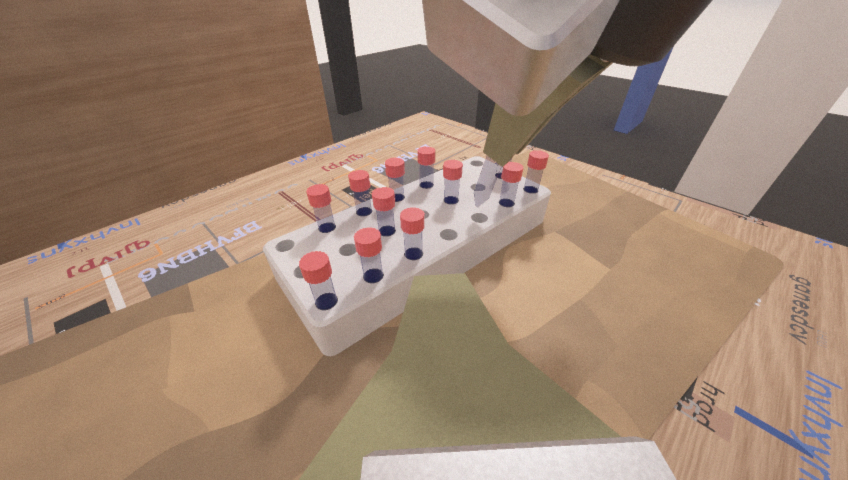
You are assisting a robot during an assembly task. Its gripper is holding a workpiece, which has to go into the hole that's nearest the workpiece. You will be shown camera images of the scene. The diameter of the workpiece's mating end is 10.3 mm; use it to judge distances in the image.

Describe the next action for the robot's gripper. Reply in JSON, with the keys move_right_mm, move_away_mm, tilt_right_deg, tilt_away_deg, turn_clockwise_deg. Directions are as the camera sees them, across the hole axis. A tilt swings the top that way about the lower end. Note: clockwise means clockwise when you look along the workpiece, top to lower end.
{"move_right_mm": 2.3, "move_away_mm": -0.3, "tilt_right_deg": -12, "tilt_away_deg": 1, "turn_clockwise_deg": 0}
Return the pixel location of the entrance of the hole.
(479, 217)
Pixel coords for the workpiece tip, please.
(477, 206)
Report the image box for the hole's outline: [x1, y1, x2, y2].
[471, 212, 488, 222]
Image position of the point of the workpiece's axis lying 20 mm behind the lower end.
(487, 180)
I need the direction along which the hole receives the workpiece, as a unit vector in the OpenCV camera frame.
[0.01, 0.76, 0.64]
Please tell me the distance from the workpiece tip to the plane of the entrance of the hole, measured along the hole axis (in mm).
9
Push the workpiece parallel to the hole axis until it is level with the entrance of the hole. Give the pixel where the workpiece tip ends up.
(475, 217)
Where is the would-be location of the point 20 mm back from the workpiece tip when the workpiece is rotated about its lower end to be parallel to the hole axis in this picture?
(480, 178)
